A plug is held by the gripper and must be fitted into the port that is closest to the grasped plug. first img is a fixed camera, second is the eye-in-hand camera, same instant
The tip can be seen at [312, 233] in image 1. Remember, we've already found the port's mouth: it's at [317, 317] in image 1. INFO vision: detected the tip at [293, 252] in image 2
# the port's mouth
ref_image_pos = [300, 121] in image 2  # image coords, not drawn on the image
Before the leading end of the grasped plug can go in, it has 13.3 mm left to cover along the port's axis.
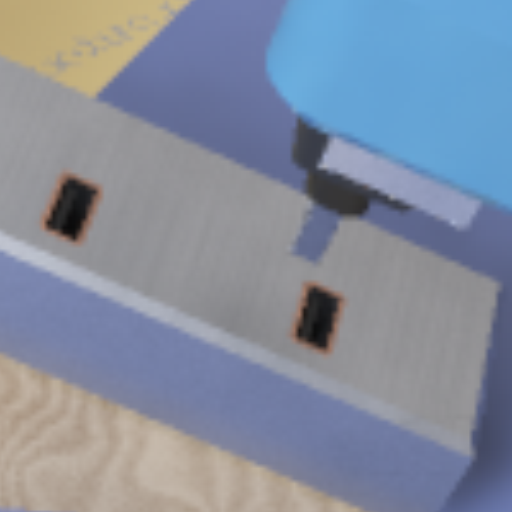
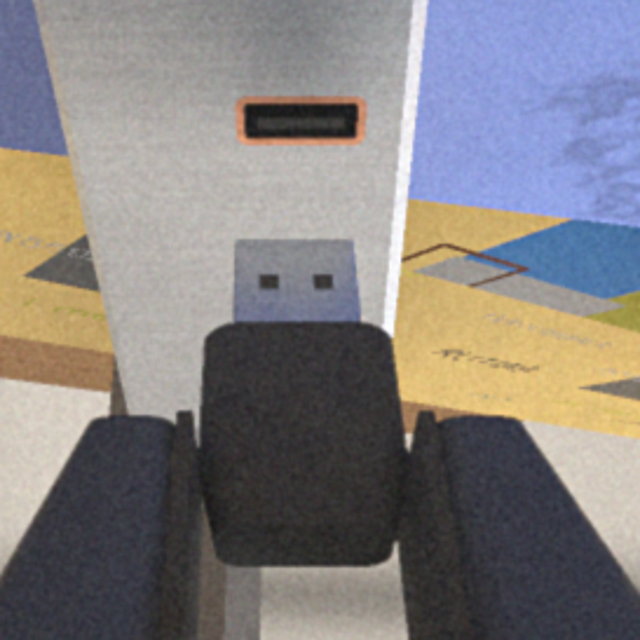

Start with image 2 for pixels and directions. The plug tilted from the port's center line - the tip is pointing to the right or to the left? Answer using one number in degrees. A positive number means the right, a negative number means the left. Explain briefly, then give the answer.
Tip at [293, 252]
30 mm back along its center line: [304, 545]
If it were straight, that would be at [289, 537]
The difference has a component of 15.0 px to the right
At about 13.05 px/mm, that's 15.0 / 13.05 = 1.1 mm
Its tail end leans asin(1.1 / 30) = 2° that way, so its tip points to the left
Final answer: -2
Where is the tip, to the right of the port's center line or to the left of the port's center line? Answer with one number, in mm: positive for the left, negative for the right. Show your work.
Tip at [293, 252], port at [300, 121]
Gap along the axis ≈ 13.3 mm
Pushed straight in, it lands at [294, 168]
Its miss has a component of 5.6 px to the left
Scale that way ≈ 8.91 px/mm
Offset = 5.6 / 8.91 = 0.6 mm
Final answer: +0.6
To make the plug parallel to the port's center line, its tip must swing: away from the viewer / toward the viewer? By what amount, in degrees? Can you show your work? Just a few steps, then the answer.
If it were straight, the plug would be seen about 46° from end-on
It's seen about 49° from end-on
Its tail end leans 49 - 46 = 3° away from the viewer, so its tip points toward the viewer
Final answer: away, 3°
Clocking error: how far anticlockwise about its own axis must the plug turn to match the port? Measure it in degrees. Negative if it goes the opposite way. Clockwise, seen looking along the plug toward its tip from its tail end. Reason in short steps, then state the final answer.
Across its tip, its midline runs from [235, 252] to [351, 252]
Matched to the port, that would run from [235, 253] to [351, 251]
So it's rolled about 2° clockwise
Final answer: +2
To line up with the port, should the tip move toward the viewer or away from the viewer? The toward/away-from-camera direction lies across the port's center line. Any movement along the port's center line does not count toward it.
toward
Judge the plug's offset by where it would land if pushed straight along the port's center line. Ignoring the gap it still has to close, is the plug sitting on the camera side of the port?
No
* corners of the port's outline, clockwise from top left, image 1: [309, 284], [340, 297], [326, 352], [294, 338]
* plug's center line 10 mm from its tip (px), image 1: [337, 185]
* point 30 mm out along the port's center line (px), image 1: [403, 175]
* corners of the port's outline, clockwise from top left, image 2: [242, 103], [359, 102], [357, 139], [244, 139]
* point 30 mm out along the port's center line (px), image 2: [299, 340]
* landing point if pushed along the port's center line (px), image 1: [276, 295]
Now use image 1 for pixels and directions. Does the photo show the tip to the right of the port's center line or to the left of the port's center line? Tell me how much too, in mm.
left, 6.9 mm
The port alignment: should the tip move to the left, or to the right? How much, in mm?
right, 6.9 mm
